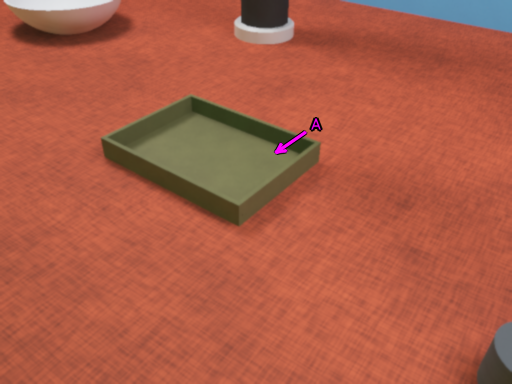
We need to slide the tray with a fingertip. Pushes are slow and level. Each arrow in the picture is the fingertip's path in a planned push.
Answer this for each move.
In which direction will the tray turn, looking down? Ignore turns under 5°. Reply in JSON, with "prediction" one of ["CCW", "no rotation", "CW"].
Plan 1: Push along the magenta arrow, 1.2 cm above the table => {"prediction": "CW"}
